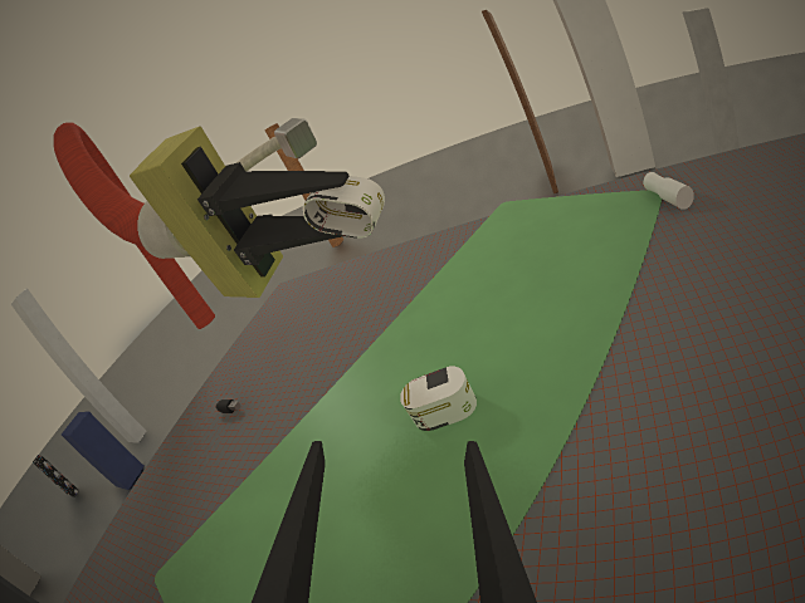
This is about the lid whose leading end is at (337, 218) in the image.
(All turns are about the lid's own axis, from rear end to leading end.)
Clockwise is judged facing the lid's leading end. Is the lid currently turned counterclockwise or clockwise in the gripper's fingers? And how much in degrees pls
18 degrees clockwise
